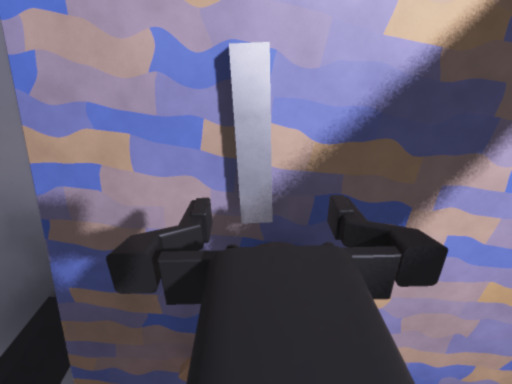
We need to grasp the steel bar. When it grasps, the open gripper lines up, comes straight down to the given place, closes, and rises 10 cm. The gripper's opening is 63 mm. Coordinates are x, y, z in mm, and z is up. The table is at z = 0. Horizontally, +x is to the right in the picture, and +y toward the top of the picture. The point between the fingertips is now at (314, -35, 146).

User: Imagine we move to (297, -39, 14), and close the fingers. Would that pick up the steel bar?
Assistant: Yes.

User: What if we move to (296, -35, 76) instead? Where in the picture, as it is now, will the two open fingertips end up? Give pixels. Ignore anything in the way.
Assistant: (197, 165) and (281, 164)
